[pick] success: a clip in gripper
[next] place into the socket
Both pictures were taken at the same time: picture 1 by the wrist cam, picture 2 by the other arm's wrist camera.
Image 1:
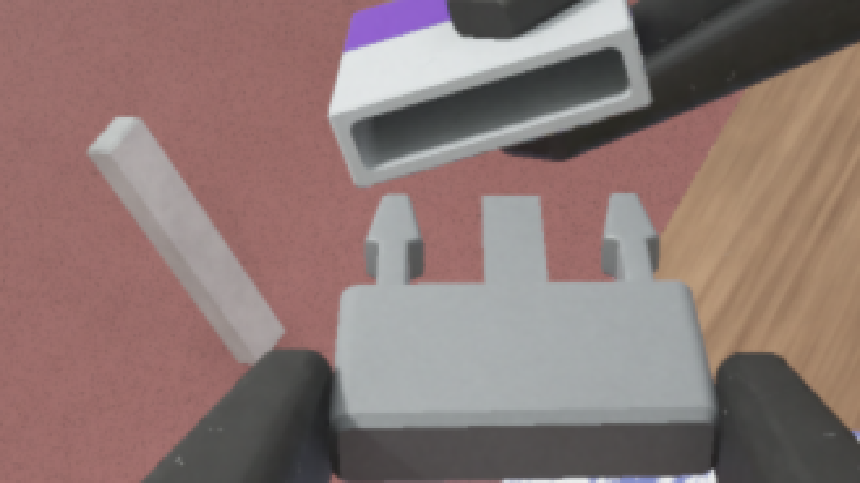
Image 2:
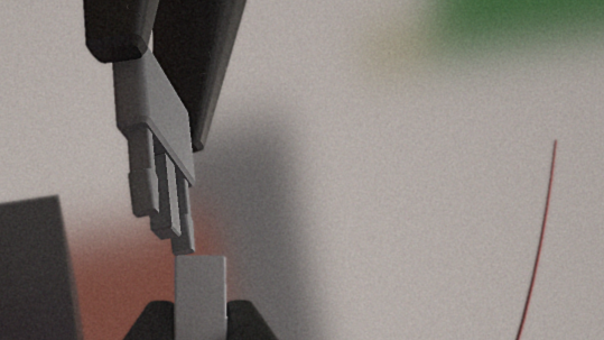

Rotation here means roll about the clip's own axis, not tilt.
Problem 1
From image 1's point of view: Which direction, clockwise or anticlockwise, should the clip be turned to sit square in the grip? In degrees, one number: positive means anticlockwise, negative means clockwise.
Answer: 0
